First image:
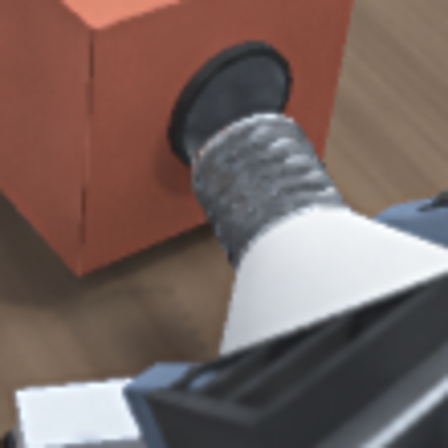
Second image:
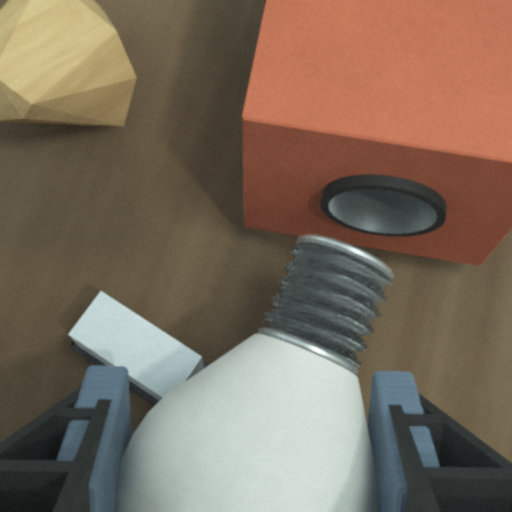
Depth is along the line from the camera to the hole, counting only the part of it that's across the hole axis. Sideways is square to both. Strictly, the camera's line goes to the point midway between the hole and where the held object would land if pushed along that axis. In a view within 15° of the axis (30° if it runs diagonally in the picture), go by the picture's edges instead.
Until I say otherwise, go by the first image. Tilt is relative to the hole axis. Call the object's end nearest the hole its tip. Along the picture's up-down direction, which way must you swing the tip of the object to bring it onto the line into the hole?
Downward
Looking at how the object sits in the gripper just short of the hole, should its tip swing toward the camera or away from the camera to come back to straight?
Its tip should swing 3° toward the camera.
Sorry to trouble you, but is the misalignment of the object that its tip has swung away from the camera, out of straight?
Yes
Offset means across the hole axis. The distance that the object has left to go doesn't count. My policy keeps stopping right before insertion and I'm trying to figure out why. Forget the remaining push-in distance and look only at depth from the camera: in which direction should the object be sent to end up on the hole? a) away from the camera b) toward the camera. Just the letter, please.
a
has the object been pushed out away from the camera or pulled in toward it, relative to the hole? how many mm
pulled in toward the camera, 3 mm
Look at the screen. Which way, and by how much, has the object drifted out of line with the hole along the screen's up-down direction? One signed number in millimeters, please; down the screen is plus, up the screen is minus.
+4 mm
